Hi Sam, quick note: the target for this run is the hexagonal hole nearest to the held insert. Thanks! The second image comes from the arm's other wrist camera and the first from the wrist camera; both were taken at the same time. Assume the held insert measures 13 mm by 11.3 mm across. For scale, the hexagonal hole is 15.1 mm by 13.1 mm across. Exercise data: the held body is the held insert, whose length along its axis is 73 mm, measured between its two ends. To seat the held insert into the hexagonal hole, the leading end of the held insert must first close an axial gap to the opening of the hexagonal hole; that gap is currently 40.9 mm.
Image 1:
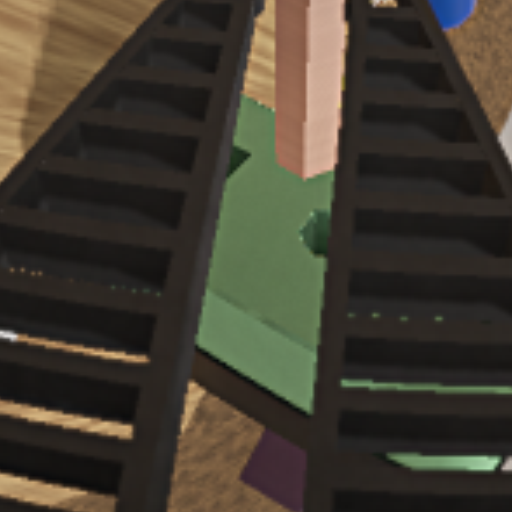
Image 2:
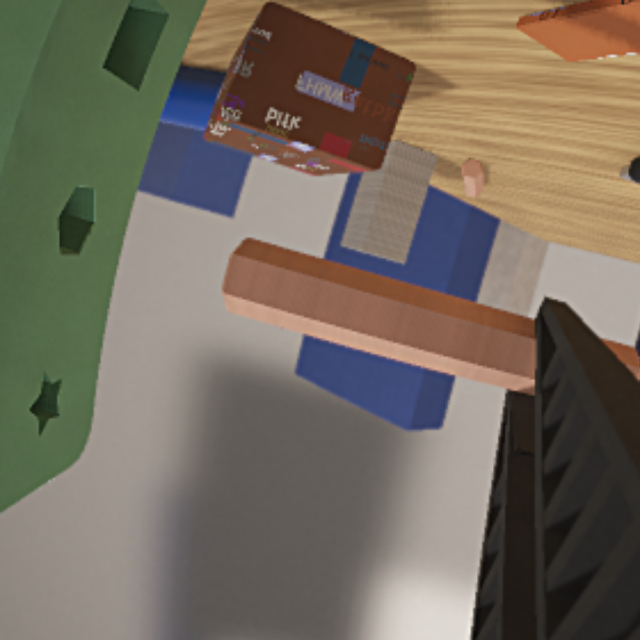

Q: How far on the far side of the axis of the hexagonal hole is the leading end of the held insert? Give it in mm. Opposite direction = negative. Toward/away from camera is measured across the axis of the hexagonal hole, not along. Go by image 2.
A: -11.3
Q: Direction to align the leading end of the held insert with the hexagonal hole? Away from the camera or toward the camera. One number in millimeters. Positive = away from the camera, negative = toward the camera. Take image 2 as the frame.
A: 11.3
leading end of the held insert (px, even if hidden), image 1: [307, 155]
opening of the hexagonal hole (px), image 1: [331, 233]
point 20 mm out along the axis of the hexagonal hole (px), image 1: [334, 182]
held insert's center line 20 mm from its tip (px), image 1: [309, 85]
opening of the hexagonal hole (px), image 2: [78, 220]
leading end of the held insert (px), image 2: [233, 273]
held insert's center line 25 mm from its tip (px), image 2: [369, 312]
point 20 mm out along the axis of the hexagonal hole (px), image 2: [156, 245]
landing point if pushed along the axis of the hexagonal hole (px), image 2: [49, 216]
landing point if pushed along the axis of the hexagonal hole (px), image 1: [304, 266]
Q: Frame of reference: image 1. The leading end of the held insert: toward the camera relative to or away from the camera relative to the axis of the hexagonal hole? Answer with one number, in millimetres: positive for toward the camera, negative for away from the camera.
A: 9.6
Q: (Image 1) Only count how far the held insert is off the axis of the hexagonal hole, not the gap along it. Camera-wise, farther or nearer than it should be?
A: Nearer
